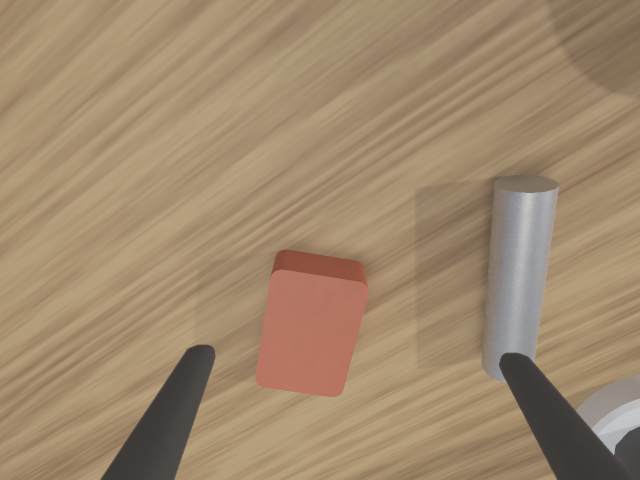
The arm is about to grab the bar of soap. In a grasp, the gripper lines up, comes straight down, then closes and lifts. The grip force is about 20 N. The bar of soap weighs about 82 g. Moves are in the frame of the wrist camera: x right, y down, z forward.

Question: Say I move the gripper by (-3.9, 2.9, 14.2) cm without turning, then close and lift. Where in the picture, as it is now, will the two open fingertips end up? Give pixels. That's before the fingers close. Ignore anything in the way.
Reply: (208, 338) and (330, 341)

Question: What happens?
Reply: A finger hits the bar of soap on the way in.

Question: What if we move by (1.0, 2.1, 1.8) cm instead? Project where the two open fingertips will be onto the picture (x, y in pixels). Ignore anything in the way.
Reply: (264, 410) and (507, 416)

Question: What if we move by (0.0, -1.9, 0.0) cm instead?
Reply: (215, 276) and (499, 283)

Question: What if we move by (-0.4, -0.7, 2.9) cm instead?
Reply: (224, 307) and (448, 313)
